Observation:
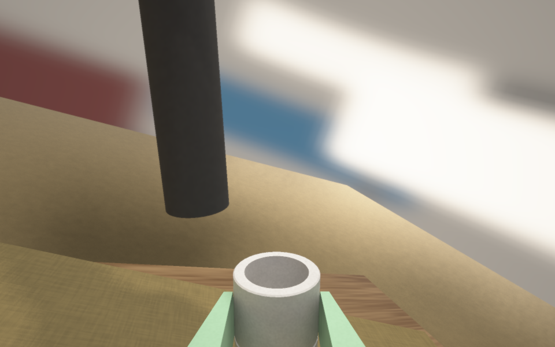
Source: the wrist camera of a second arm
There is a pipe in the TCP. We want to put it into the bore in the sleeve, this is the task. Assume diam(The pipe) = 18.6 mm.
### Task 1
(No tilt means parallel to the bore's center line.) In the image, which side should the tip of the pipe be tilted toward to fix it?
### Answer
Left

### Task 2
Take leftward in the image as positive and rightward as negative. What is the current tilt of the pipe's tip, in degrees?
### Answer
-2°
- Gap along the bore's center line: 21.2 mm

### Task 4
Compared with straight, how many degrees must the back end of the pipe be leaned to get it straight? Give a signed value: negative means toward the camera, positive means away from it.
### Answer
+3°

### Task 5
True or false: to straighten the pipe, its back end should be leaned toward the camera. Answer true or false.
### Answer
false
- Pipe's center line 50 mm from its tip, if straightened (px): (189, 27)
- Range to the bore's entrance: 10.7 cm
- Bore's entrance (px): (276, 270)
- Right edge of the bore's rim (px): (308, 268)
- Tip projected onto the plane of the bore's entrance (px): (201, 270)
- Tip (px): (198, 205)
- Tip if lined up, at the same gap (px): (277, 206)
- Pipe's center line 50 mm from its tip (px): (179, 24)
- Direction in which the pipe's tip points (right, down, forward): [0.03, 0.96, 0.27]
